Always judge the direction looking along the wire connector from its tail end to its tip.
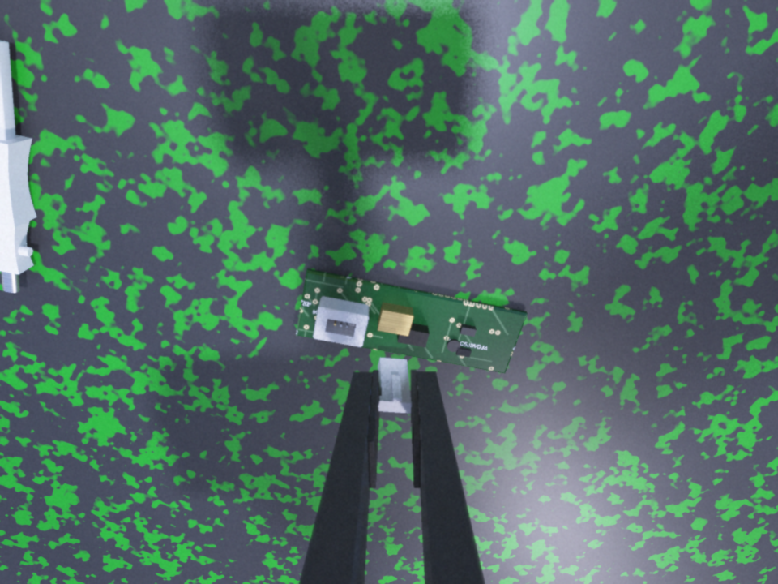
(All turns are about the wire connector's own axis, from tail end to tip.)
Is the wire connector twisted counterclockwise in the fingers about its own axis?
no
